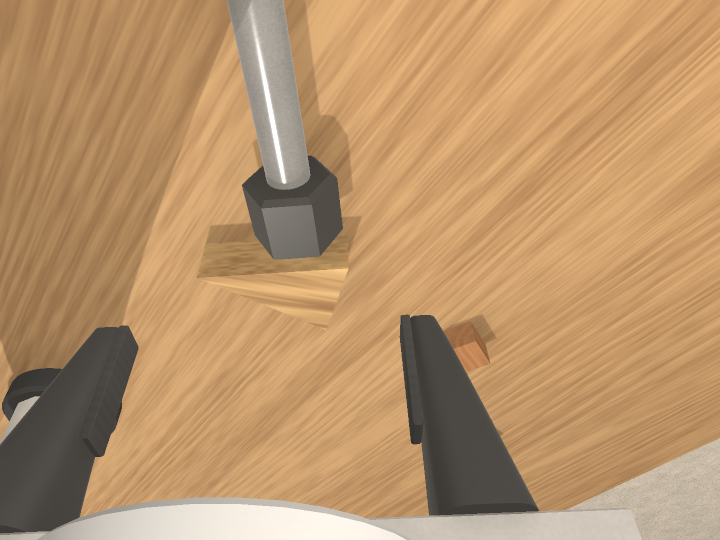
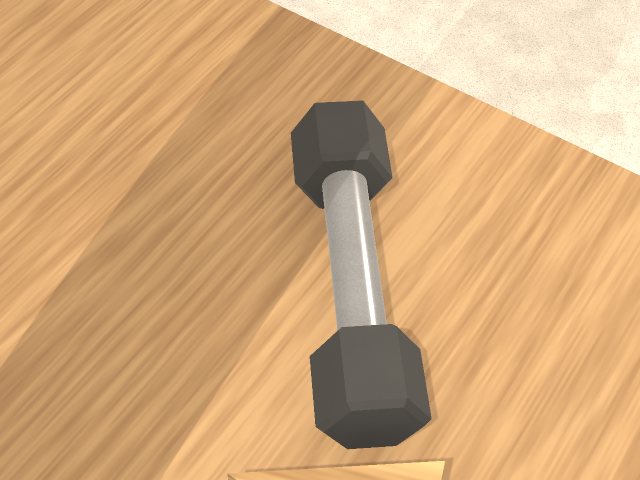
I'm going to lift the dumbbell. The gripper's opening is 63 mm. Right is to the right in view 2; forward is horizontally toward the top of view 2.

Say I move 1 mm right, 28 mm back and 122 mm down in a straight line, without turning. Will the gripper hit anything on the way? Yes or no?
No
